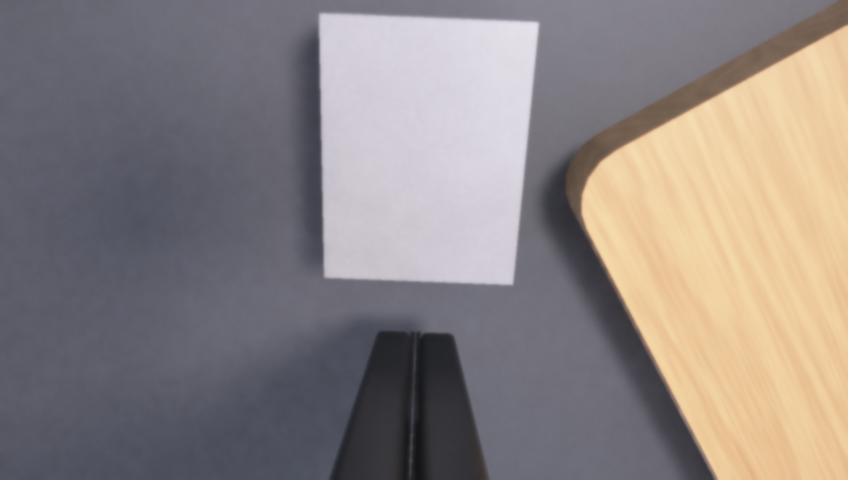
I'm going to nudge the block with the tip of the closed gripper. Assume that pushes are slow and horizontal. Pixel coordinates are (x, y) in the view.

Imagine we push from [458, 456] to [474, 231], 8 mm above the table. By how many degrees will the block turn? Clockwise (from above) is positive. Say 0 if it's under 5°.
-7
